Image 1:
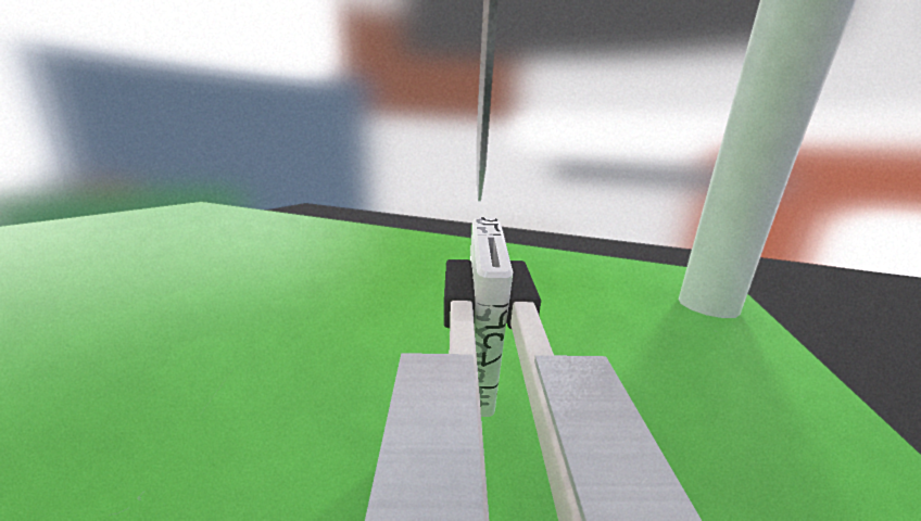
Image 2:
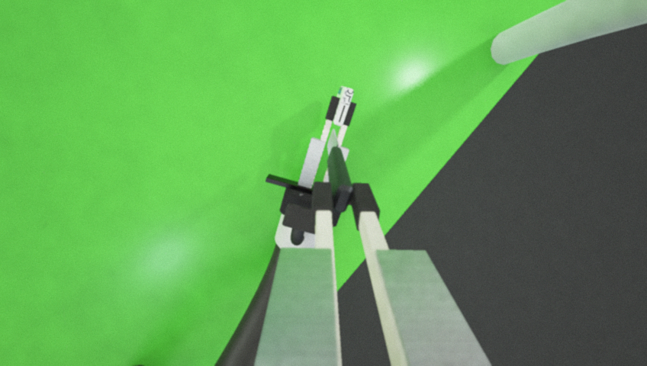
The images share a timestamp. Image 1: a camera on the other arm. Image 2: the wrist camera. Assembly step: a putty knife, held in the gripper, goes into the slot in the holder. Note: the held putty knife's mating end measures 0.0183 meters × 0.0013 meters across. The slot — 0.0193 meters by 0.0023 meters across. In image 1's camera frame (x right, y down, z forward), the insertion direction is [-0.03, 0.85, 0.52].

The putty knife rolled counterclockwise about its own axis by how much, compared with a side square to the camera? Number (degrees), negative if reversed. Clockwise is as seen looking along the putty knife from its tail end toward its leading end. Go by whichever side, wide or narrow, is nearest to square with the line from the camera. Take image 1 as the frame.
3
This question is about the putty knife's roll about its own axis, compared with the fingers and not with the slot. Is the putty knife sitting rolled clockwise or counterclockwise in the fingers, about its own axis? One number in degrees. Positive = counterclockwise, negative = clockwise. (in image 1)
-16
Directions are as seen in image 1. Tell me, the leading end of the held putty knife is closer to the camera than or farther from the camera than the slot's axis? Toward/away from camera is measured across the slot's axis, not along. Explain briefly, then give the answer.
Leading end at [478, 190], slot at [493, 251]
Gap along the axis ≈ 27.4 mm
Pushed straight in, it lands at [472, 291]
Its miss has a component of 41.5 px closer to the camera
Scale that way ≈ 1.85 px/mm
Offset = 41.5 / 1.85 = 22.4 mm
=> Closer
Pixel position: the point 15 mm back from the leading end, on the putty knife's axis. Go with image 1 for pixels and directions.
[482, 117]
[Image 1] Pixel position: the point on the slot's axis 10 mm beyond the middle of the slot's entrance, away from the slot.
[496, 222]
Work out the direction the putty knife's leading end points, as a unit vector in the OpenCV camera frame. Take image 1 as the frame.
[-0.03, 0.85, 0.53]
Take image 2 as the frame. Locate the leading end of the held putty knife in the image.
[330, 135]
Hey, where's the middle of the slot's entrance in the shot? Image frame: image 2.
[341, 114]
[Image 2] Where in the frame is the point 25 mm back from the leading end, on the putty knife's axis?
[331, 141]
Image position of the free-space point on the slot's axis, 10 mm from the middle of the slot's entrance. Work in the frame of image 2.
[342, 115]
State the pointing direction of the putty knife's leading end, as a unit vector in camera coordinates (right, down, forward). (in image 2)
[-0.01, -0.41, 0.91]
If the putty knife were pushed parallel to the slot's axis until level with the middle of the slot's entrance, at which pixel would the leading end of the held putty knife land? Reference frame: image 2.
[329, 130]
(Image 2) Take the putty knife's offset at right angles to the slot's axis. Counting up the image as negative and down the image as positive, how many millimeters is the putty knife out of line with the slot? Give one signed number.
+18.5 mm
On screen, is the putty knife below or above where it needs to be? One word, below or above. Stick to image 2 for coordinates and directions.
below
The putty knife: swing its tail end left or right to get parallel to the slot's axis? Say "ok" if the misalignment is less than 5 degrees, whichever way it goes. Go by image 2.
ok
